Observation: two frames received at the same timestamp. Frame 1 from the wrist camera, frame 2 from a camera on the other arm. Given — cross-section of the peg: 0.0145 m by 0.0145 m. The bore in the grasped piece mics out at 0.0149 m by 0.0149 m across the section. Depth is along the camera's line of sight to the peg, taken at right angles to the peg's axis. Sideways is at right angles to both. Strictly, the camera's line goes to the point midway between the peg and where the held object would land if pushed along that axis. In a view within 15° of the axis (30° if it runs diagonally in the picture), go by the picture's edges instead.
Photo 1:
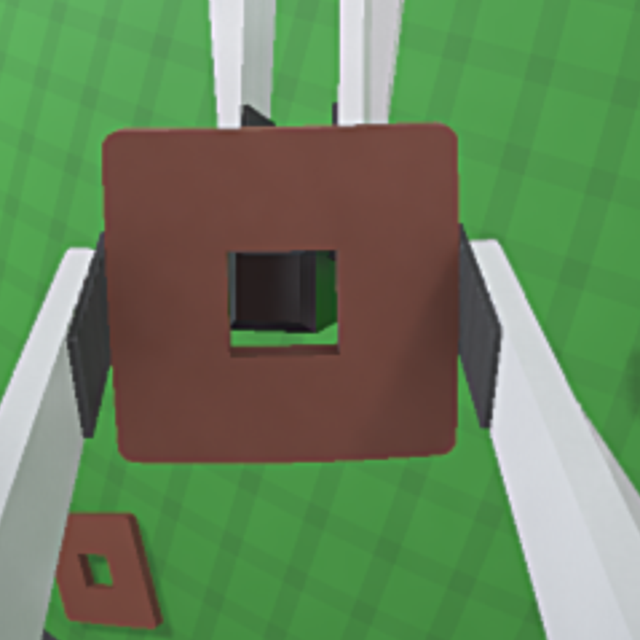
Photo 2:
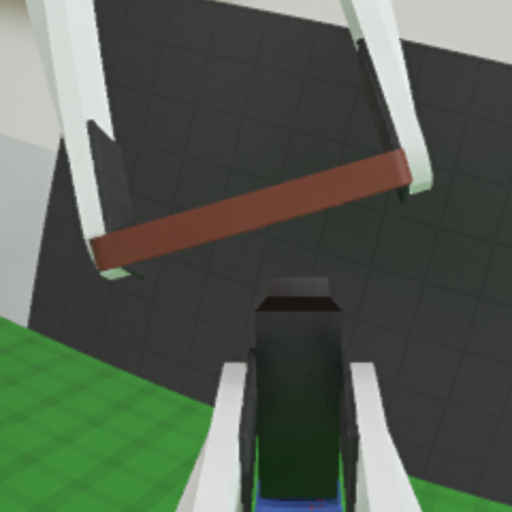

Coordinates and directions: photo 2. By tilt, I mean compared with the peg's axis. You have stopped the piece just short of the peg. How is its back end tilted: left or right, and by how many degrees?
Left, 16.0°
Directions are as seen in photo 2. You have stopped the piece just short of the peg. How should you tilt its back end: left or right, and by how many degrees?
Right, 16.0°
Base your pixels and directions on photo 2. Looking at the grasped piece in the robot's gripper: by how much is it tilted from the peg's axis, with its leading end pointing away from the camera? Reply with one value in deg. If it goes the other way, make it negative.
-10.3
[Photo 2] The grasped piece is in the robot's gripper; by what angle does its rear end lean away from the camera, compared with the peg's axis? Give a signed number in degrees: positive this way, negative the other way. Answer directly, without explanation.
10.3
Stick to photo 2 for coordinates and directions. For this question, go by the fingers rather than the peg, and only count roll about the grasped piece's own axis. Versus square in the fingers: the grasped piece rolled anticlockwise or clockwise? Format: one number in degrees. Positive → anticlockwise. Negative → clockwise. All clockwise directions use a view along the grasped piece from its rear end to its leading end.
0.0
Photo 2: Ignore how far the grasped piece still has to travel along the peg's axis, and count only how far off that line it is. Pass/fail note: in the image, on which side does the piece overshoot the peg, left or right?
Left
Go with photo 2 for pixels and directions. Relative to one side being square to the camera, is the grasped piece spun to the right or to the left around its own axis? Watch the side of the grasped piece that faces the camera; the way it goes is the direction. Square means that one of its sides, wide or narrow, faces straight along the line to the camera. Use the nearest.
left
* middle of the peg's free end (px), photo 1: [267, 287]
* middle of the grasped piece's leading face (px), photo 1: [283, 294]
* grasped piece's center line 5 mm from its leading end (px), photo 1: [283, 304]
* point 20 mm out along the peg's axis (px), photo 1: [223, 299]
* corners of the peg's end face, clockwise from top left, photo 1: [235, 253], [300, 254], [300, 322], [235, 319]
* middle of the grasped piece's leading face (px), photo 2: [263, 220]
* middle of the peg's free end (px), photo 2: [298, 286]
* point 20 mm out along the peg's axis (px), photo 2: [298, 173]
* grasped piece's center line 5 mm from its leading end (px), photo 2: [255, 192]
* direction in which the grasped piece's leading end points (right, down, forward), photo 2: [0.28, 0.96, -0.04]
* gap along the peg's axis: 12 mm
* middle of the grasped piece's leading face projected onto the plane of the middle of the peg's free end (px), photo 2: [264, 286]
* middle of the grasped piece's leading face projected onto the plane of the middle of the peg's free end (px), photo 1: [305, 287]
